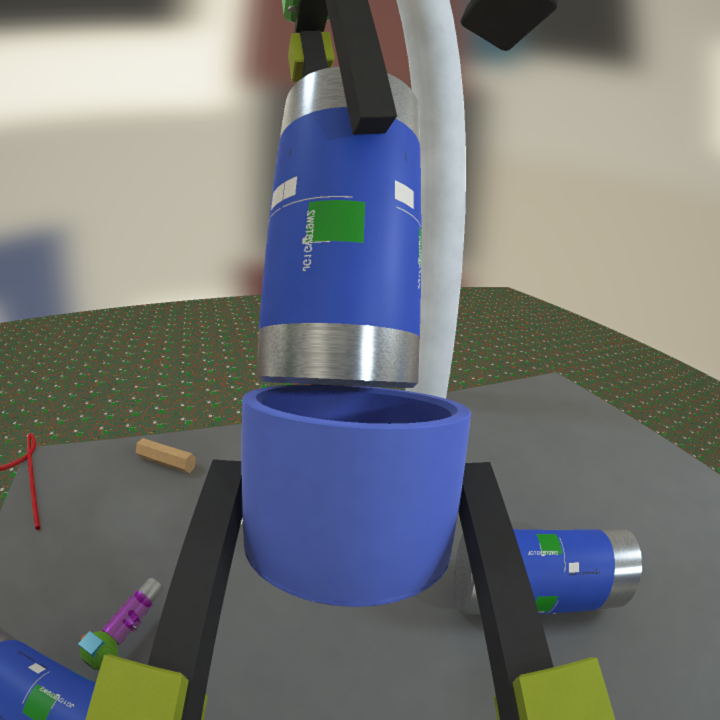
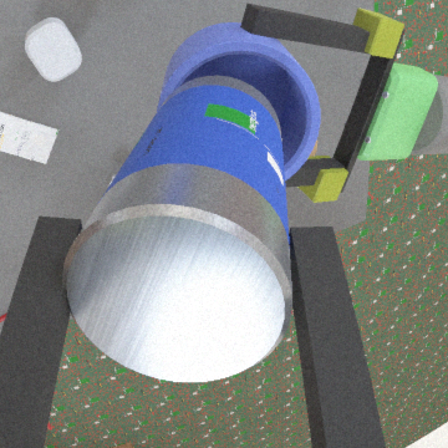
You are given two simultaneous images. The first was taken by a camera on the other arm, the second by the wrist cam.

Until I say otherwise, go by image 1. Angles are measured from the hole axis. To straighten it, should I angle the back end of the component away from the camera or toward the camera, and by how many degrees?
Toward the camera, 7 degrees
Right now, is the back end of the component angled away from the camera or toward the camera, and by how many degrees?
Away from the camera, 7 degrees
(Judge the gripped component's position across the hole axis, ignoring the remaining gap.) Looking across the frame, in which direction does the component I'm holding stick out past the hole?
To the left.
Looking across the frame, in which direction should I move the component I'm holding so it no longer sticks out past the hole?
To the right.
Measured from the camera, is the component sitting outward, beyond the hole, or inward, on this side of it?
Outward
